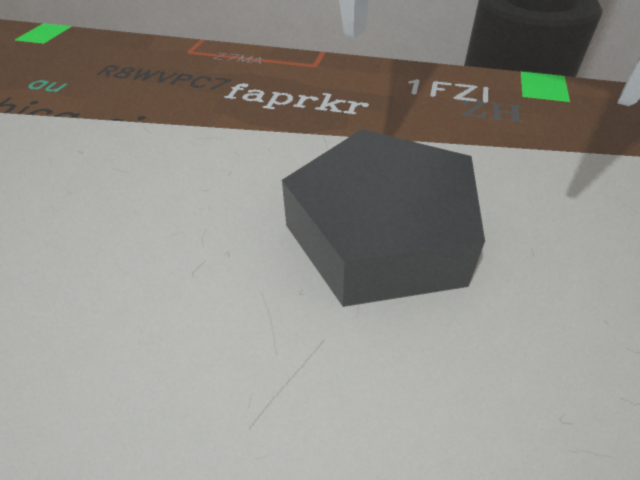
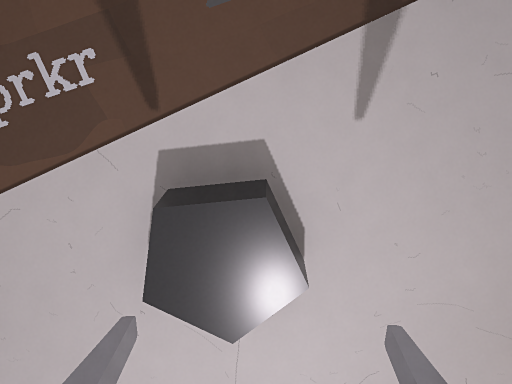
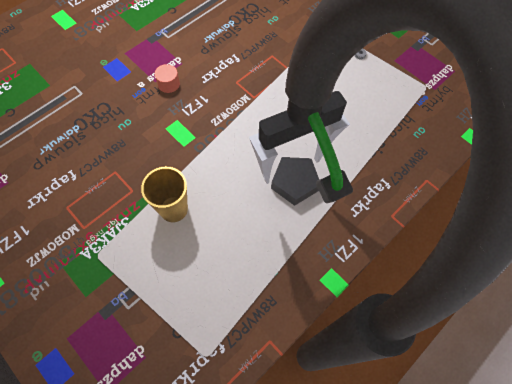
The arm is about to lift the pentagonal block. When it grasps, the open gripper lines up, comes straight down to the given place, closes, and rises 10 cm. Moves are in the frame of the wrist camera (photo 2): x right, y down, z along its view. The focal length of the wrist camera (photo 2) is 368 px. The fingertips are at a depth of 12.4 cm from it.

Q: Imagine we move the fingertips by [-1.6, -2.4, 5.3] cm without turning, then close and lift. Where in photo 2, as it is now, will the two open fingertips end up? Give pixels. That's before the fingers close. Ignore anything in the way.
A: [138, 236] and [312, 241]

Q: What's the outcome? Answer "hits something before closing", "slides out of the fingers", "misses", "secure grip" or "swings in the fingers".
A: secure grip

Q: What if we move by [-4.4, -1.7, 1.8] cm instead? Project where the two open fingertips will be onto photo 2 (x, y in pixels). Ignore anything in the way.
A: [37, 263] and [253, 270]

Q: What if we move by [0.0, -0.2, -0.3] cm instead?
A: [133, 321] and [389, 330]

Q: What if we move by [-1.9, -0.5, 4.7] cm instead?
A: [128, 277] and [308, 283]

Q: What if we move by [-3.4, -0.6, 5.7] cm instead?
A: [105, 272] and [275, 277]

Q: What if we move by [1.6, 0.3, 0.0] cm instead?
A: [182, 333] and [432, 341]

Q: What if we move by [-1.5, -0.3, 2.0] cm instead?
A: [115, 299] and [329, 306]
